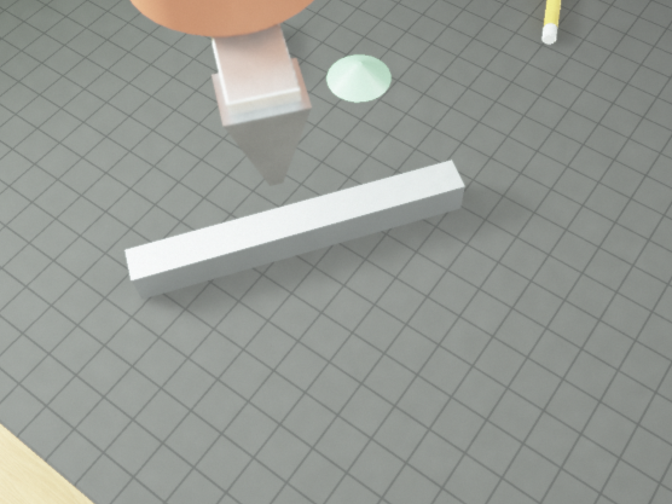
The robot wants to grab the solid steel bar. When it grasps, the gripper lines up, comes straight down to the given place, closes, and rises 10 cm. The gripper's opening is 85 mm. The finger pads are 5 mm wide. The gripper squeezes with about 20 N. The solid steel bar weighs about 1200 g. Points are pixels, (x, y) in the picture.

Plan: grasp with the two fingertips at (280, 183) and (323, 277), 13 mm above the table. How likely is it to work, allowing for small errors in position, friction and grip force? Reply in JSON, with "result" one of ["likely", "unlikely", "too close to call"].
{"result": "likely"}
